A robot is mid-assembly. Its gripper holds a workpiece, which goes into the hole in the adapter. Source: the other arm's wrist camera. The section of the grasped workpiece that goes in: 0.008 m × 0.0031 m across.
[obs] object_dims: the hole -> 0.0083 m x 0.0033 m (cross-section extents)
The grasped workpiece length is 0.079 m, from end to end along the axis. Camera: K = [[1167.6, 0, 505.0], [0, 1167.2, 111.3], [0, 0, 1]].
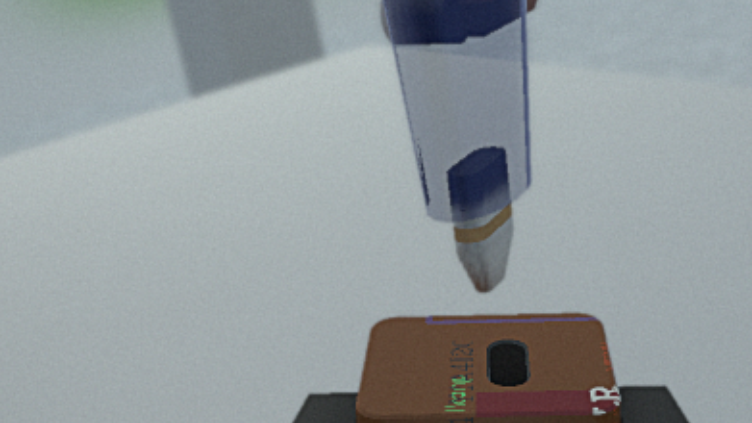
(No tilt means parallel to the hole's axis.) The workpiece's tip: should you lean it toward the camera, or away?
away
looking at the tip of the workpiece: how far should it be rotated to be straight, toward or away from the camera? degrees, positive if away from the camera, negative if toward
+2°
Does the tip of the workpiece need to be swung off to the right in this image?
No.
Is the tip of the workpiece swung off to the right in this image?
Yes.
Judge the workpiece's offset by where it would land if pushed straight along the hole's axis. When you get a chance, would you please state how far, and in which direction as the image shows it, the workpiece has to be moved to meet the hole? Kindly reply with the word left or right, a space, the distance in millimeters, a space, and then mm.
right 1.4 mm
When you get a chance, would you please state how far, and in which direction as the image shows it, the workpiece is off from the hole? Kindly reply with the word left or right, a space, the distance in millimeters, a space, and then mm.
left 1.4 mm
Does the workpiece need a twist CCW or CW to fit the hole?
It needs a 24° twist CCW.
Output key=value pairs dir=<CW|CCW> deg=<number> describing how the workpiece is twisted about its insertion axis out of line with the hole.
dir=CW deg=24
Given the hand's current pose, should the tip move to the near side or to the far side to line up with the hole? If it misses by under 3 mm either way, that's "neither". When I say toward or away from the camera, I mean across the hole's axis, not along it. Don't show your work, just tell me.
neither
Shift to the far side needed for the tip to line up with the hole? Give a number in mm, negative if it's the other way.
0.7
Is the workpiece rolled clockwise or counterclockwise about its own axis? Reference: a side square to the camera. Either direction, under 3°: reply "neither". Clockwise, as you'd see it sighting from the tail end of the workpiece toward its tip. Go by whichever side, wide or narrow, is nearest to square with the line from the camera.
clockwise
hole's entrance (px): (508, 362)
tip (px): (490, 283)
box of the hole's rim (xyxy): [489, 340, 527, 384]
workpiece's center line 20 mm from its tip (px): (465, 61)
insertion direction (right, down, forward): [0.01, 0.96, 0.28]
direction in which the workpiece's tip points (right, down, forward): [0.10, 0.96, 0.25]
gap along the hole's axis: 8.0 mm
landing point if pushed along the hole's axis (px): (492, 366)
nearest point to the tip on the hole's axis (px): (507, 280)
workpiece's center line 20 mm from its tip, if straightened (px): (486, 61)
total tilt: 5°
